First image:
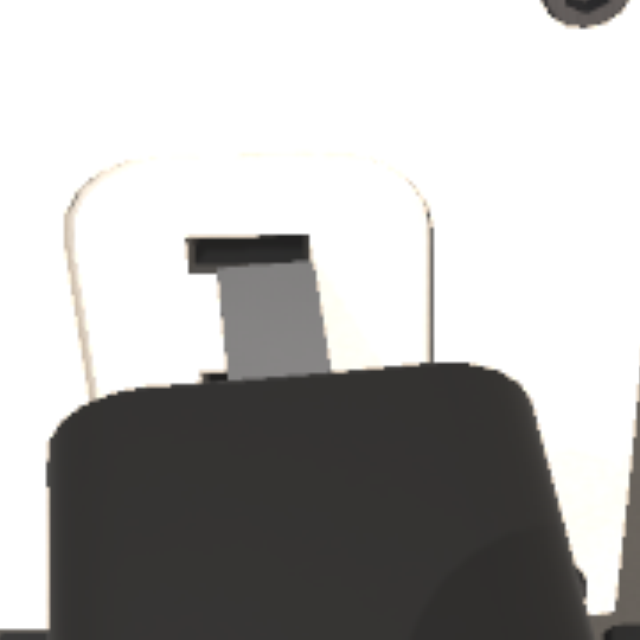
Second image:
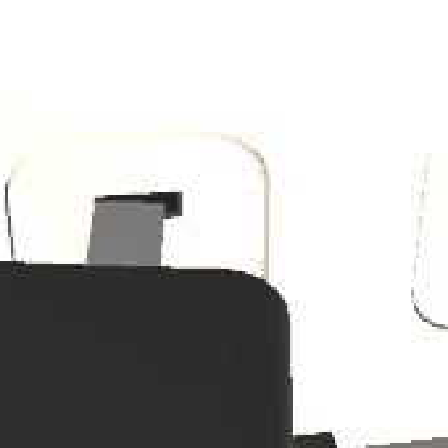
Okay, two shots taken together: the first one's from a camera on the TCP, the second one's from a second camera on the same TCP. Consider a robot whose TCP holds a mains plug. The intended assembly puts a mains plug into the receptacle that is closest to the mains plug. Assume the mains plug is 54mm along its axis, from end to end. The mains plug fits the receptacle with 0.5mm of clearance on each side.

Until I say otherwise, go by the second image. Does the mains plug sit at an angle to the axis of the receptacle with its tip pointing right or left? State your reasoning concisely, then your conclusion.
Tip at [131, 257]
20 mm back along its center line: [113, 414]
If it were straight, that would be at [138, 418]
The difference has a component of 25.2 px left
At about 12.31 px/mm, that's 25.2 / 12.31 = 2.0 mm
Its back end leans asin(2.0 / 20) = 6° that way, so its tip points right
=> right
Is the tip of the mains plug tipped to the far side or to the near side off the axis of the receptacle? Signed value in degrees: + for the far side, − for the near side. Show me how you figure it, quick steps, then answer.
Tip at [131, 257]
20 mm back along its center line: [113, 414]
If it were straight, that would be at [138, 418]
The difference has a component of 4.4 px to the near side
At about 7.59 px/mm, that's 4.4 / 7.59 = 0.6 mm
Its back end leans asin(0.6 / 20) = 2° that way, so its tip points to the far side
=> 2
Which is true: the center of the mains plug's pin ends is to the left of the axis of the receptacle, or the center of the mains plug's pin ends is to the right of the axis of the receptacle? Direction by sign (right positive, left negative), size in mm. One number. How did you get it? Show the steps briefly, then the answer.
Tip at [131, 257], receptacle at [140, 256]
Gap along the axis ≈ 0.6 mm
Pushed straight in, it lands at [130, 252]
Its miss has a component of 9.7 px left
Scale that way ≈ 10.78 px/mm
Offset = 9.7 / 10.78 = 0.9 mm
=> -0.9
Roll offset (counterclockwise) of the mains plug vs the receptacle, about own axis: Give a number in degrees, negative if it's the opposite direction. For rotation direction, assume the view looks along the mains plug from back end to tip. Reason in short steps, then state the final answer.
Across its tip, its midline runs from [97, 255] to [165, 257]
Matched to the receptacle, that would run from [97, 256] to [165, 257]
So it's rolled about 1° clockwise
=> -1
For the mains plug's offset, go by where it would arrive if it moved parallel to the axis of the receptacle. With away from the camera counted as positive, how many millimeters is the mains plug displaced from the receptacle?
-0.6 mm
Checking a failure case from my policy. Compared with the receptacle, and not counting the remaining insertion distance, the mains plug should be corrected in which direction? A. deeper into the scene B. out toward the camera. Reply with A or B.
A
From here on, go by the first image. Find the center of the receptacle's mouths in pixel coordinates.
[254, 322]
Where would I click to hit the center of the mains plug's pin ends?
[268, 335]
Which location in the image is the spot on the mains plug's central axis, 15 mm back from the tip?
[289, 505]
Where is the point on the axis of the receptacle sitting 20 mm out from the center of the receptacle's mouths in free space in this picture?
[247, 550]
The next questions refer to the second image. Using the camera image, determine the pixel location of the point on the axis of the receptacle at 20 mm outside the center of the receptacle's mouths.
[149, 417]
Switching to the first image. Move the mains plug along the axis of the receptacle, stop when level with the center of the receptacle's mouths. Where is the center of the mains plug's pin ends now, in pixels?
[268, 329]
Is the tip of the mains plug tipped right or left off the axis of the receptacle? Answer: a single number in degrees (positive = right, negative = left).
-6
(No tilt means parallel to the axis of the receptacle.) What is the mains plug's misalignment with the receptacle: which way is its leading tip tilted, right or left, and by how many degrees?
Left, 6 degrees
